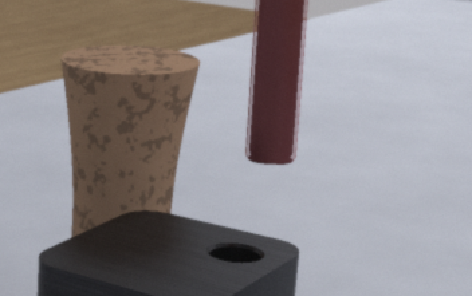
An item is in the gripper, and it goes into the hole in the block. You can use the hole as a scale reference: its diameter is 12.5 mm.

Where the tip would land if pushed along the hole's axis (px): [261, 259]
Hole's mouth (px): [235, 252]
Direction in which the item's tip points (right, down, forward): [0.01, 0.96, 0.29]
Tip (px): [270, 159]
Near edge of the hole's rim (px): [234, 261]
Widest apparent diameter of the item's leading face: 46 px
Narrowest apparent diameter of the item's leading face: 11 px

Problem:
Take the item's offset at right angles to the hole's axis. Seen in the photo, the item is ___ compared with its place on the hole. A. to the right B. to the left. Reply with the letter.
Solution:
A

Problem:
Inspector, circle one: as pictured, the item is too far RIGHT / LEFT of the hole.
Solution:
Right
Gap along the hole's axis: 25.5 mm
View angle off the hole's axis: 70°

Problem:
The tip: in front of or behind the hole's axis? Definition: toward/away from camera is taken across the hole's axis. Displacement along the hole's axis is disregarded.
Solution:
In front

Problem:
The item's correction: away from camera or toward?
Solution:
Away from the camera.
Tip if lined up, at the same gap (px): [243, 153]
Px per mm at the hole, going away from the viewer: 1.4
